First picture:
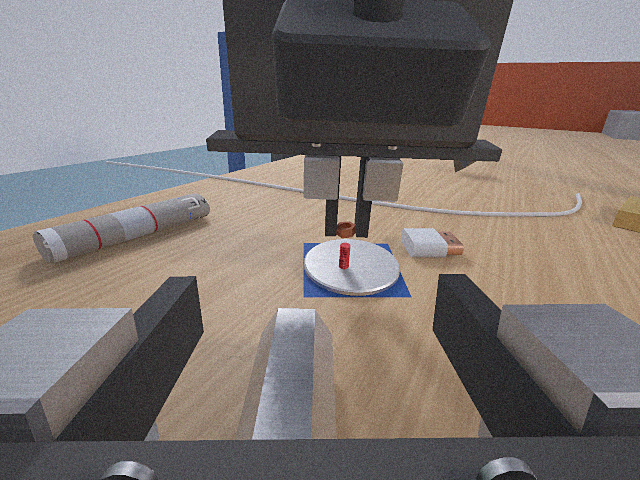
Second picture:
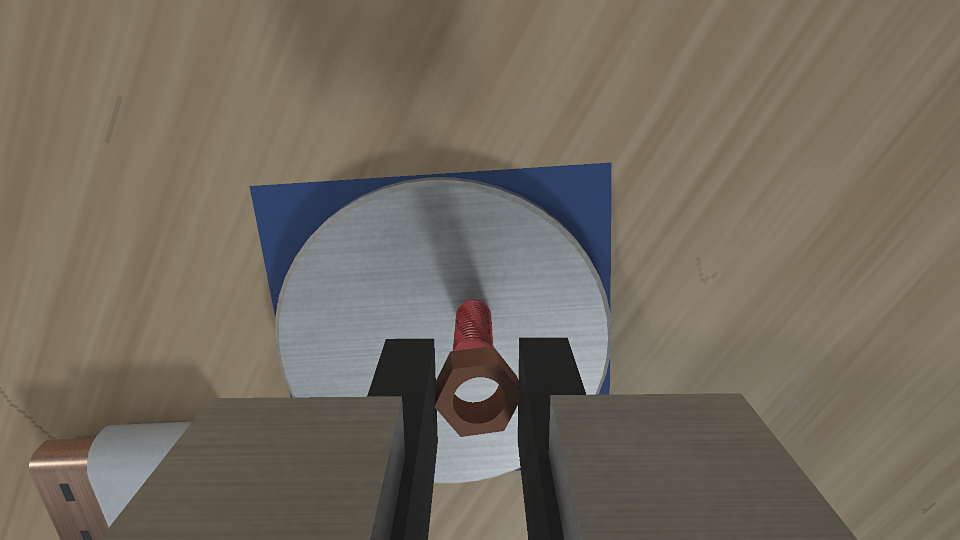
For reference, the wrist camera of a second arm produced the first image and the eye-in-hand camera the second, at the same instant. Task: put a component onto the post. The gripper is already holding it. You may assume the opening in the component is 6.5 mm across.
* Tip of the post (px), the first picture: (345, 244)
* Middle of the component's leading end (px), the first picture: (345, 233)
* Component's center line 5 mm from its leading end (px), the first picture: (345, 225)
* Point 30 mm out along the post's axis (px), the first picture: (349, 194)
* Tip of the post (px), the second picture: (473, 357)
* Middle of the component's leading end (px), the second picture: (474, 380)
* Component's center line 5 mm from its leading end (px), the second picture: (479, 400)
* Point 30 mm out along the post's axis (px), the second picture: (471, 505)
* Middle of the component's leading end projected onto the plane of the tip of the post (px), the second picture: (475, 354)
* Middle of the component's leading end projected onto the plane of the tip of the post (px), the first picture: (344, 245)
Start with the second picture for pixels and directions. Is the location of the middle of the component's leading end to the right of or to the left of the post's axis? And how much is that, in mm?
Right, 0.3 mm
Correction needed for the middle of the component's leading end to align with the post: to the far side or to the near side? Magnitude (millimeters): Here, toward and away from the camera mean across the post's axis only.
Far side, 0.5 mm
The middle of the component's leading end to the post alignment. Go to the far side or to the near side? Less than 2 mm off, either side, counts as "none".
none
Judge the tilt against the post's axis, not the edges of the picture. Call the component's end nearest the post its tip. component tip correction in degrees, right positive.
6
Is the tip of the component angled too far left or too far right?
Too far left
